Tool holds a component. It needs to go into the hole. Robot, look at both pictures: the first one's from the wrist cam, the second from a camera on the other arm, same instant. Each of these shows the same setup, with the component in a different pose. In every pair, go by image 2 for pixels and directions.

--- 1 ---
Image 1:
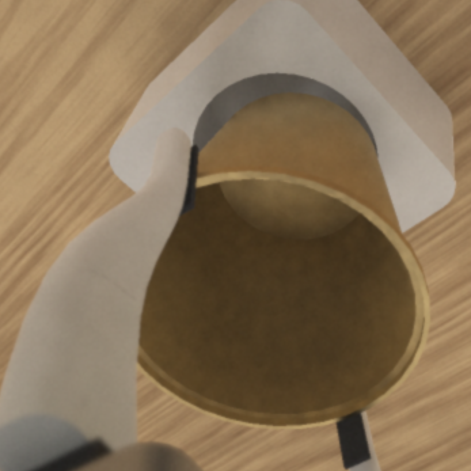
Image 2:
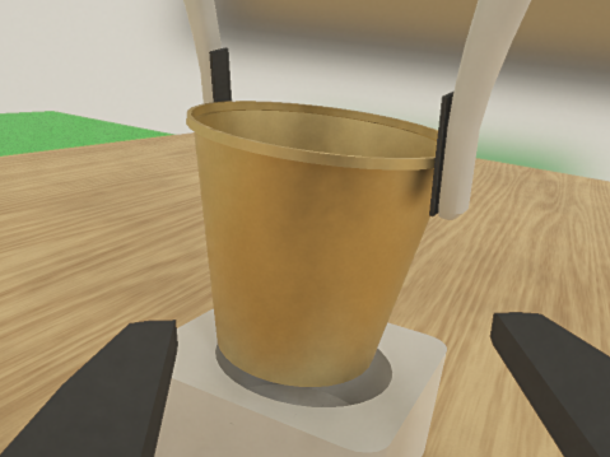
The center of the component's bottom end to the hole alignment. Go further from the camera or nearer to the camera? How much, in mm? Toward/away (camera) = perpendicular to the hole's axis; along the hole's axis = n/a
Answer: Further, 1.9 mm
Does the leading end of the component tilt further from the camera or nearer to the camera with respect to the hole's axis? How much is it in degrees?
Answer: Further, 3°
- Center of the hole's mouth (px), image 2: (303, 357)
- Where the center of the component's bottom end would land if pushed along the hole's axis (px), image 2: (292, 359)
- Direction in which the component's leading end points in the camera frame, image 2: [-0.11, 0.92, 0.36]

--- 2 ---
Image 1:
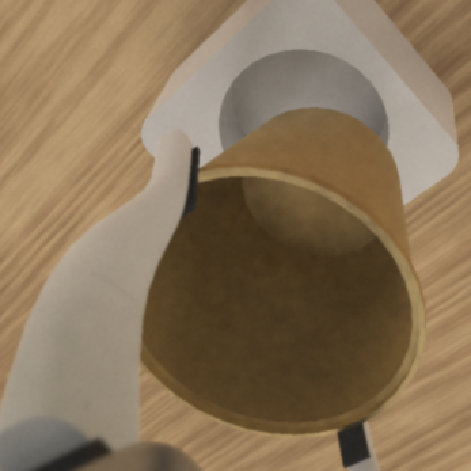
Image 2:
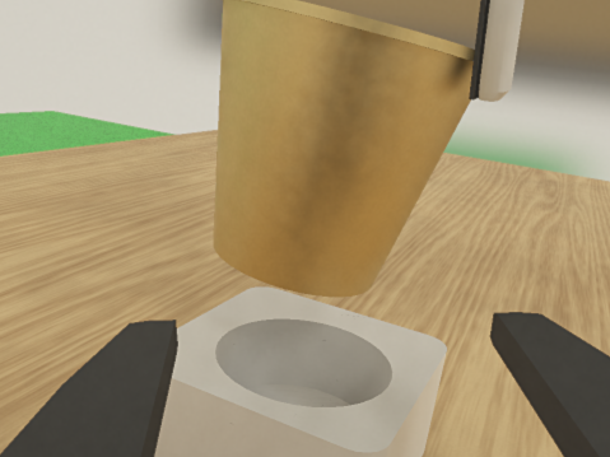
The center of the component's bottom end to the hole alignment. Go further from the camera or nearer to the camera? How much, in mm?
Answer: Further, 2.2 mm
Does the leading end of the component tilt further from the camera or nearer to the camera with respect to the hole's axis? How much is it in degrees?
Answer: 0°
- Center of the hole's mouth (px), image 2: (303, 357)
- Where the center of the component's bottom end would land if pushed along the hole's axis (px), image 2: (280, 358)
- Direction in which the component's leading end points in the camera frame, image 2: [-0.24, 0.92, 0.32]

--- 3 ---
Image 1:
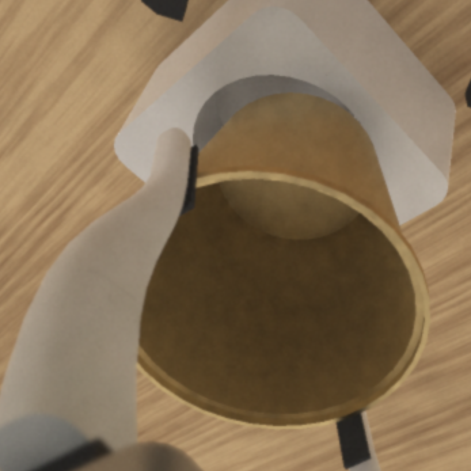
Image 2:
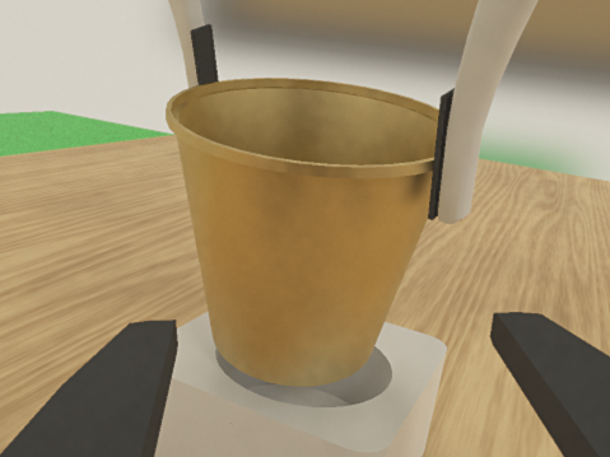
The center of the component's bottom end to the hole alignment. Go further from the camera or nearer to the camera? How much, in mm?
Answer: Further, 5.1 mm
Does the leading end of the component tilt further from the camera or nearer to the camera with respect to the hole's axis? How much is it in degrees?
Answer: Further, 10°
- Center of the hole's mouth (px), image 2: (303, 357)
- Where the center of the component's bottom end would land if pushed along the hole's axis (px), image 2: (288, 364)
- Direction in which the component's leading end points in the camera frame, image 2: [-0.08, 0.88, 0.48]

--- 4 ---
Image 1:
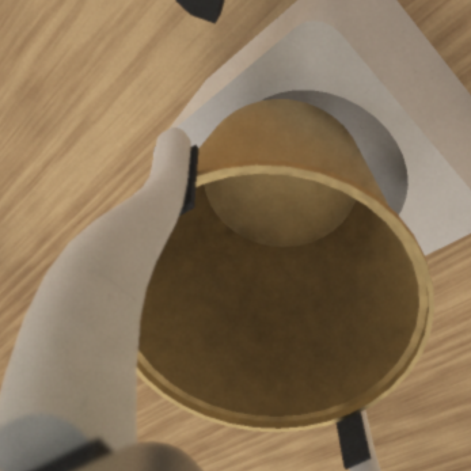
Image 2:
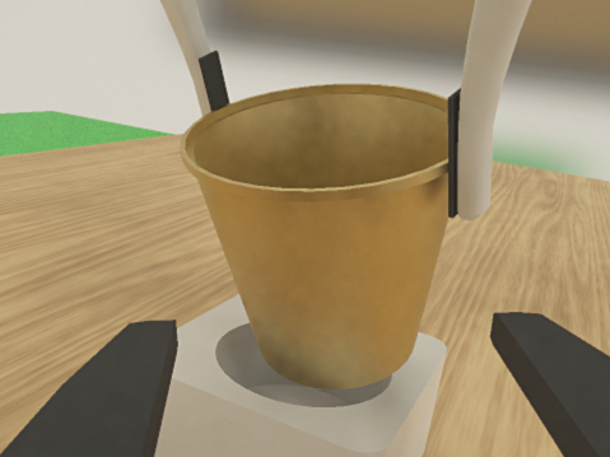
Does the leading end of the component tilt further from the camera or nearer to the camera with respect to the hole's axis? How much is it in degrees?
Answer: Further, 15°
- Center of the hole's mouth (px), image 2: (303, 357)
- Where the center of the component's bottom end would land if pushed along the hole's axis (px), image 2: (331, 361)
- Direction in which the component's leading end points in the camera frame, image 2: [0.09, 0.85, 0.52]
